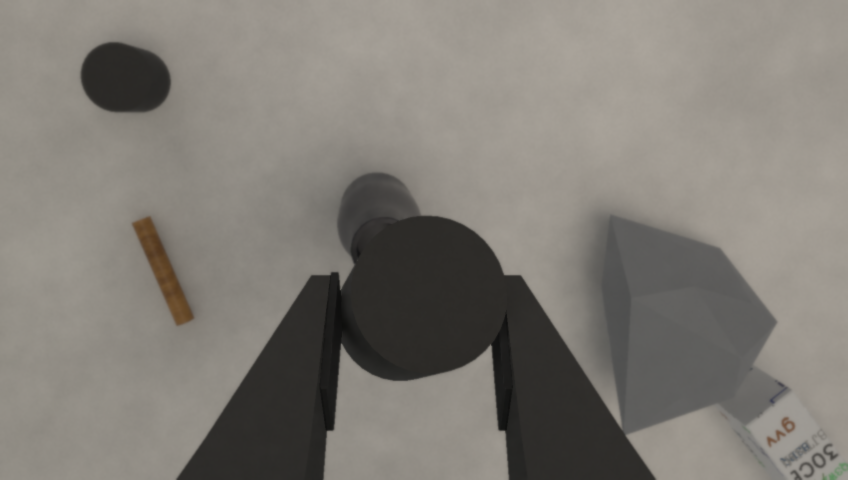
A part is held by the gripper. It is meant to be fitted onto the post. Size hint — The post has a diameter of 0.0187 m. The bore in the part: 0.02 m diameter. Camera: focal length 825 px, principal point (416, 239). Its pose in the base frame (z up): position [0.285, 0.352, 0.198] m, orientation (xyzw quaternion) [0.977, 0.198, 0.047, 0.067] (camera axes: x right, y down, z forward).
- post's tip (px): (384, 250)
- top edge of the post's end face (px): (383, 216)
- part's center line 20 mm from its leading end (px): (418, 301)
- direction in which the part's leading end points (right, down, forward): [-0.17, 0.20, 0.96]
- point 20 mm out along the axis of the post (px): (386, 262)
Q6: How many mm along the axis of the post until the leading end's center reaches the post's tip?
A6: Unclear from nearly end-on: about 58 to 82 mm. A look from the side would help.
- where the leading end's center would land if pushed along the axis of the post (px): (387, 248)
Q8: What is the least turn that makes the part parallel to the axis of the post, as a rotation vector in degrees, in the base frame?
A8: [21, 2, 0]
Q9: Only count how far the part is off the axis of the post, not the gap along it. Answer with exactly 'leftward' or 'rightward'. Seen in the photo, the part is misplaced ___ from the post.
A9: rightward
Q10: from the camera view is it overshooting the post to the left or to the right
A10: to the right
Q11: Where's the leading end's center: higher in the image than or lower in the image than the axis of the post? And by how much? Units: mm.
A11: 0.5 mm higher
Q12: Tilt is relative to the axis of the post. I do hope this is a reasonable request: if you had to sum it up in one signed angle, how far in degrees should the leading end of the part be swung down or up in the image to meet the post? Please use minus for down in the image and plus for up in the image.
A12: +20°
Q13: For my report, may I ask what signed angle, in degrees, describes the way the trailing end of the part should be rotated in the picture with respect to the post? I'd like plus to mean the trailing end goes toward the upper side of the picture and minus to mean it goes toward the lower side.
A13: -20°
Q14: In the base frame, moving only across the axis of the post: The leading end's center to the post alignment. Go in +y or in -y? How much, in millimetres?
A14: 0.8 mm -y
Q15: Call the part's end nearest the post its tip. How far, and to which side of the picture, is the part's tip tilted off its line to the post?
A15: 6° to the left
